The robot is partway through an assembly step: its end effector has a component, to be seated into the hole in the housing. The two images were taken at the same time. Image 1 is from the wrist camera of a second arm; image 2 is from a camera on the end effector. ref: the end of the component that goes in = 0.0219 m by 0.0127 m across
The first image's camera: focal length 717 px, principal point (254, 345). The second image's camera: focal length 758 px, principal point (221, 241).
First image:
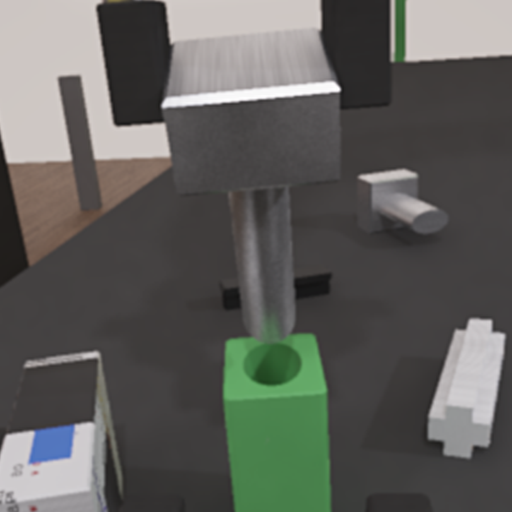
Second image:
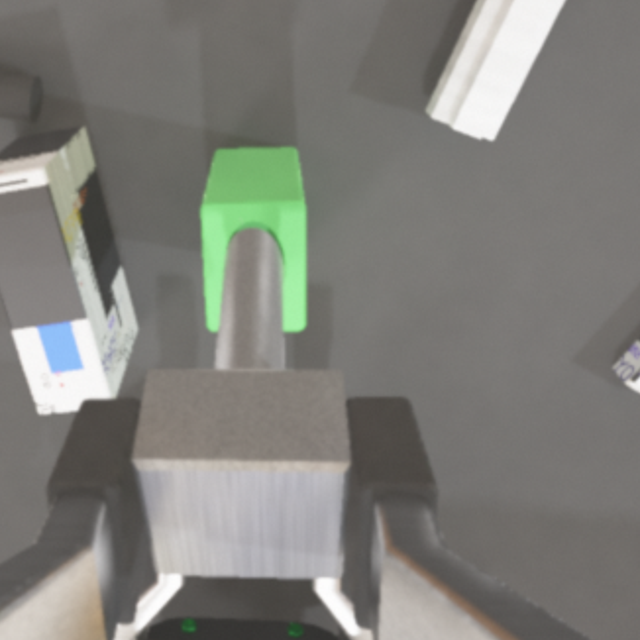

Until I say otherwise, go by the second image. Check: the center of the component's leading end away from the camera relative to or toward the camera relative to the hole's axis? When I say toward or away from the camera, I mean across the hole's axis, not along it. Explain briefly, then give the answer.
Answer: The second image: tip at (253, 268), hole at (254, 269)
The first image: tip at (269, 313), hole at (272, 363)
Let g be the gap along the axis, d the offset away from the second image's camera, and s the offset to the right in the second image
s ≈ -0.2 mm
In the second image it looks -0.2 mm out along the axis: 0.4 g + 0.92 d = -0.2
In the first image it looks 11.9 mm out along the axis: 0.9 g - 0.44 d - 0.02 s = 11.9
Solving: g = 10.8 mm, d = -4.9 mm
So: toward
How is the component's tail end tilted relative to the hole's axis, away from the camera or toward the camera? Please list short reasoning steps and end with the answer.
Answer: Tip at (253, 268)
50 mm back along its center line: (246, 466)
If it were straight, that would be at (248, 399)
The difference has a component of 75.2 px away from the camera
At about 5.29 px/mm, that's 75.2 / 5.29 = 14.2 mm
Its tail end leans asin(14.2 / 50) = 16° that way, so its tip points toward the camera
So: away
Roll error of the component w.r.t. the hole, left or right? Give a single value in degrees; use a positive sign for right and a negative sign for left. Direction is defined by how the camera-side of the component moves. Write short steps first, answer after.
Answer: Across its tip, its midline runs from (224, 268) to (283, 268)
Matched to the hole, that would run from (224, 268) to (283, 268)
So it's rolled about 0°
So: 0
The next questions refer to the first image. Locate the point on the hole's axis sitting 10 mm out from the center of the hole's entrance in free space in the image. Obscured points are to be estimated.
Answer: (269, 325)
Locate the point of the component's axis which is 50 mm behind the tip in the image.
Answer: (252, 116)
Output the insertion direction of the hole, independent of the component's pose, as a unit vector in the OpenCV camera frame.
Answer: [0.07, 0.90, 0.42]
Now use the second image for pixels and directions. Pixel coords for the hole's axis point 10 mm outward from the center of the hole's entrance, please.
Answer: (253, 287)
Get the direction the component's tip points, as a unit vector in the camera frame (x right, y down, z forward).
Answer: [0.06, -0.62, 0.78]
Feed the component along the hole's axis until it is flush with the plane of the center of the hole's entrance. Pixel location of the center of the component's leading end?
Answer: (254, 249)
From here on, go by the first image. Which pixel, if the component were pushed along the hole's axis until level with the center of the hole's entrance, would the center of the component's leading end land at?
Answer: (271, 354)
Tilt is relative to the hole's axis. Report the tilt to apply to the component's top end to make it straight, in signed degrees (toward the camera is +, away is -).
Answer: -17°
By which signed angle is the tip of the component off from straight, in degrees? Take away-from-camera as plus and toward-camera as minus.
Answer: +17°
